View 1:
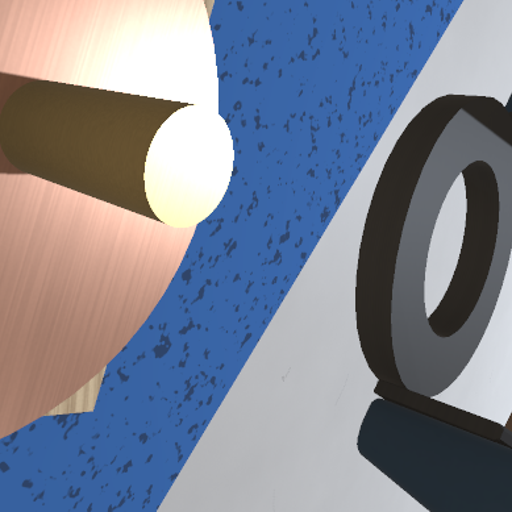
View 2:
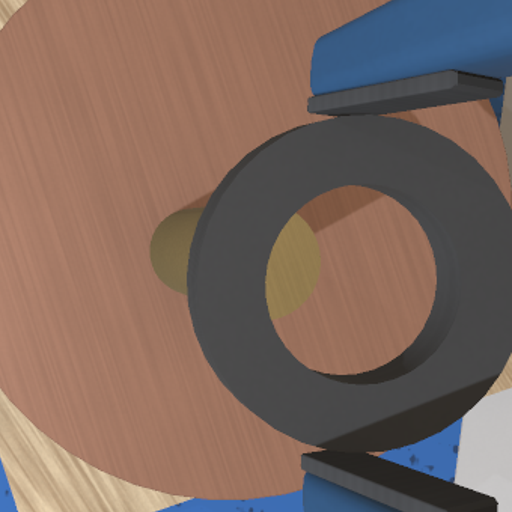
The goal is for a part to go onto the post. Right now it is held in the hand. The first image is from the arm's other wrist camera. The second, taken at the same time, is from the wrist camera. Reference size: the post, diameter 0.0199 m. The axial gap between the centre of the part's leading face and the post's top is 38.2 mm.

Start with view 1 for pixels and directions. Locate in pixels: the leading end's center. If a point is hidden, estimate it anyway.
(430, 242)
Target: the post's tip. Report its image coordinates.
(191, 167)
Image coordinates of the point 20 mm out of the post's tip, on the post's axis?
(293, 194)
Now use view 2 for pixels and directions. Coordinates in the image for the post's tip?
(261, 260)
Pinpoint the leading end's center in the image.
(344, 280)
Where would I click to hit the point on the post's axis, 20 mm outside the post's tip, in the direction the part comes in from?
(314, 268)
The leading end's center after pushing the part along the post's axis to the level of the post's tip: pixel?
(234, 262)
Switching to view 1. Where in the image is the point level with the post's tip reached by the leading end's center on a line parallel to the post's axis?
(207, 180)
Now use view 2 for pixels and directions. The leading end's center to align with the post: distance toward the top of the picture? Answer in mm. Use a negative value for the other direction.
0.9
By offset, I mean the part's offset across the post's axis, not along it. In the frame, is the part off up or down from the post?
down
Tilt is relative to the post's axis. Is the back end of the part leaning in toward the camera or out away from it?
away
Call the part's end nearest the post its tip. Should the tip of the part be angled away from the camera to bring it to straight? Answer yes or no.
yes
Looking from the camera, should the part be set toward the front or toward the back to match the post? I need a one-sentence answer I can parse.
It should be set toward the back.
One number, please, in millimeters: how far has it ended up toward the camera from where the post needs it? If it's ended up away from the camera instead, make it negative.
+4.5 mm
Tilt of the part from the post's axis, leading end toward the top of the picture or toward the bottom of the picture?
Up
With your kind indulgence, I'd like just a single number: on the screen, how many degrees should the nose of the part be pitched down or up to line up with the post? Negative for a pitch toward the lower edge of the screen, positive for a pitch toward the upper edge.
-2°
